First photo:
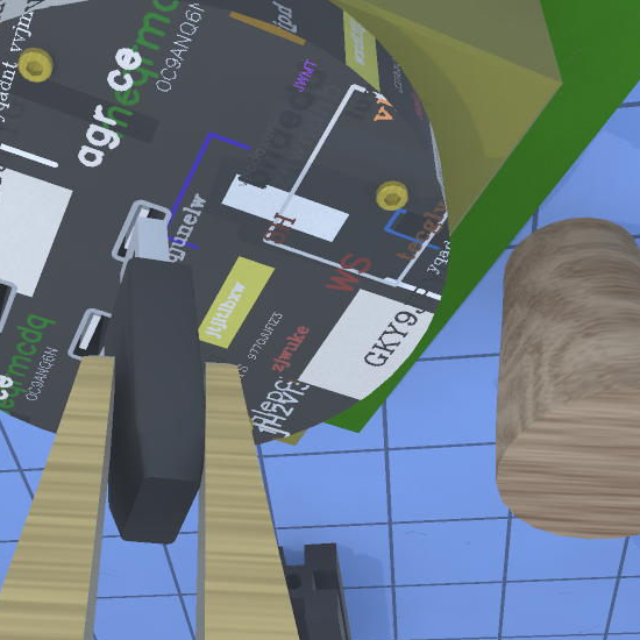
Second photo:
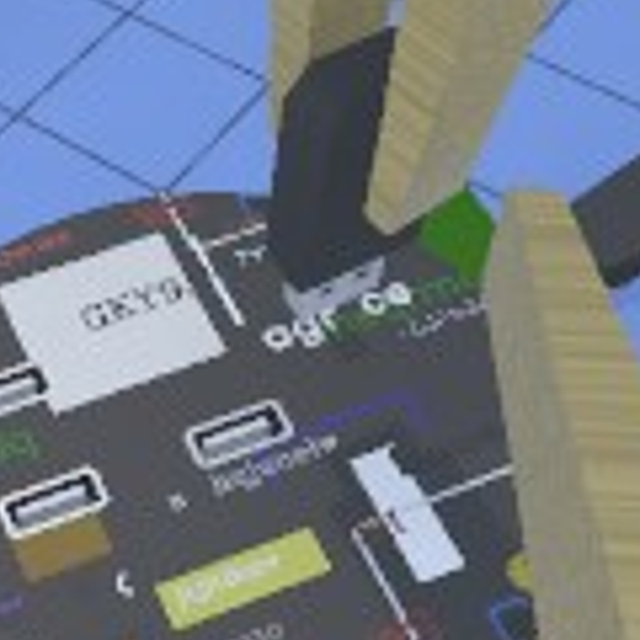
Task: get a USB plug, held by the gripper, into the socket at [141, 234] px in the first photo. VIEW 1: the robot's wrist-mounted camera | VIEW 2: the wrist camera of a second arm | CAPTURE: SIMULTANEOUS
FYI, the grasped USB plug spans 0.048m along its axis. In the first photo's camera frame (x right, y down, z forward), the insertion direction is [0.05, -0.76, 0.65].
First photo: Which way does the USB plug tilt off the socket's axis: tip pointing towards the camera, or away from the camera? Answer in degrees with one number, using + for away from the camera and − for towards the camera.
-1
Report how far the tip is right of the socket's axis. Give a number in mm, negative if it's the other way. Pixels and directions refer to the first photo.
+1
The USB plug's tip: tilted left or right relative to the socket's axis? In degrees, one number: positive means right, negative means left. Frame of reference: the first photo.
-8
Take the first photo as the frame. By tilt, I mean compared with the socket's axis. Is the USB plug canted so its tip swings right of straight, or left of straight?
Left
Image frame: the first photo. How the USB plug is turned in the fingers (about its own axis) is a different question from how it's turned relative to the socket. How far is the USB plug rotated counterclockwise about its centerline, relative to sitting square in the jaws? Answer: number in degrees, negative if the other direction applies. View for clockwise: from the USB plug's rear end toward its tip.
-12
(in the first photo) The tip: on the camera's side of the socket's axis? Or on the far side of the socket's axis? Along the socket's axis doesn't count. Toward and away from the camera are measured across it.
camera's side
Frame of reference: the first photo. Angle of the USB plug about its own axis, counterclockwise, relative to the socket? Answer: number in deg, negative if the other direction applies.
+6
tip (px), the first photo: (142, 247)
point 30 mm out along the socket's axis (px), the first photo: (124, 359)
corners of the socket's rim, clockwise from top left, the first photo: (139, 203), (166, 212), (142, 263), (116, 255)
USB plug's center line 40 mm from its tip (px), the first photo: (156, 460)
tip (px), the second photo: (331, 292)
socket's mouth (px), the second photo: (238, 433)
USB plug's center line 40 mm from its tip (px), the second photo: (368, 106)
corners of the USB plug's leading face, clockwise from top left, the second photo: (283, 297), (360, 261), (378, 287), (301, 323)
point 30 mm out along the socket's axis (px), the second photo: (238, 298)
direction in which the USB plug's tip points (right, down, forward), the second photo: [-0.02, 0.54, 0.84]
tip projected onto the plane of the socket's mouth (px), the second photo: (325, 382)
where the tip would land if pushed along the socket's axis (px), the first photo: (153, 164)
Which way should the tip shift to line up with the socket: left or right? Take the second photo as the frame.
left
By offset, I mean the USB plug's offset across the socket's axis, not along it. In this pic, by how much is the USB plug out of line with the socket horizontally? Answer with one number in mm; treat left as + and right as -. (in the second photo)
-12 mm
